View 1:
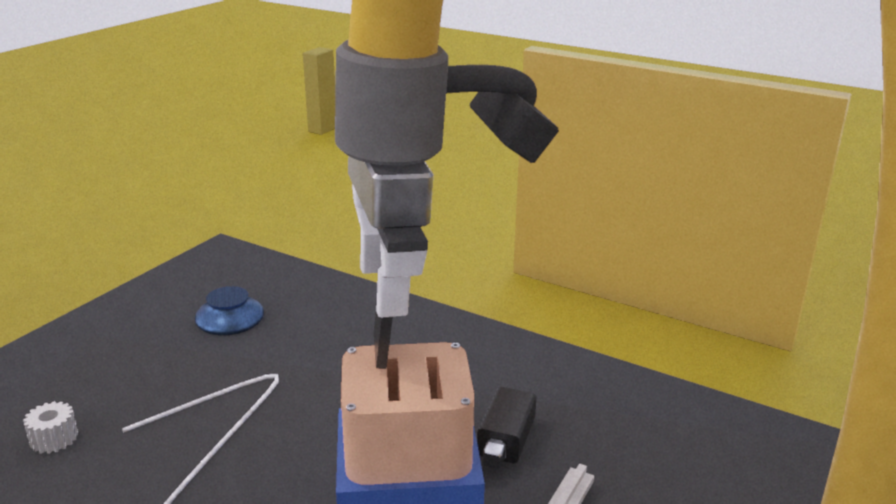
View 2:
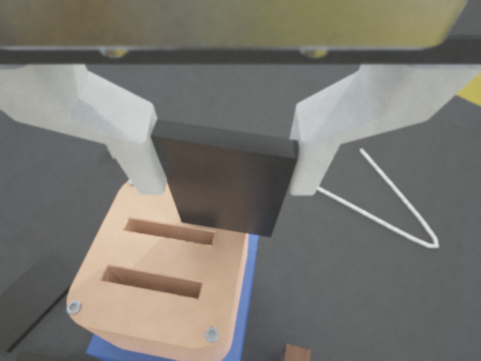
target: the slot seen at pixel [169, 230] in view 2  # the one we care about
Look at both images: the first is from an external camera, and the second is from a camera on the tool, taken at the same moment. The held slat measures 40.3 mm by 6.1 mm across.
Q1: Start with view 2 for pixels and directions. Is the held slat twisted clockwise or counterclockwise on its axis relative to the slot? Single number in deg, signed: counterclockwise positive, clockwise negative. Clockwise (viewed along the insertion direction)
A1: 1
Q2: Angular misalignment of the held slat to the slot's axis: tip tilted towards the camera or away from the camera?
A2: away
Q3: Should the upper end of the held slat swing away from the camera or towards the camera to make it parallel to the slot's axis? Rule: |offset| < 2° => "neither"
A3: away
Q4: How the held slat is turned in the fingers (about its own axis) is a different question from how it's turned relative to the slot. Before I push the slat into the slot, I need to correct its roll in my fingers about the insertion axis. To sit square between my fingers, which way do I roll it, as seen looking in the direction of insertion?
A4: Counterclockwise
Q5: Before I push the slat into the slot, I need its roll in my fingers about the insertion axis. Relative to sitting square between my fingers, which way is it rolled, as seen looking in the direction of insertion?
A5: Clockwise
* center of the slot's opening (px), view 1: (393, 378)
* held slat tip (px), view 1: (379, 350)
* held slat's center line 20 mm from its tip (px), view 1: (383, 320)
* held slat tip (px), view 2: (227, 223)
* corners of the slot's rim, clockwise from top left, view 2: (128, 217), (214, 231), (211, 245), (123, 230)
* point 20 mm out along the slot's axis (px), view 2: (160, 207)
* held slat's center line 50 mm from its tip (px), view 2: (225, 164)
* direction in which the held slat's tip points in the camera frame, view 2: [-0.03, 0.49, 0.87]
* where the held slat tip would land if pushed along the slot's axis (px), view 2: (227, 226)
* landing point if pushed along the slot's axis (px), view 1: (379, 353)
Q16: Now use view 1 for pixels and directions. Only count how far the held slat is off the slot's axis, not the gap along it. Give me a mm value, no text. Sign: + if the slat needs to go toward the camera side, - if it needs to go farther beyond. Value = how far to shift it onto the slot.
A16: 25.2
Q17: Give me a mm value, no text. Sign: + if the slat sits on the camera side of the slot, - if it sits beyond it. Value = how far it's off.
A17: -25.2
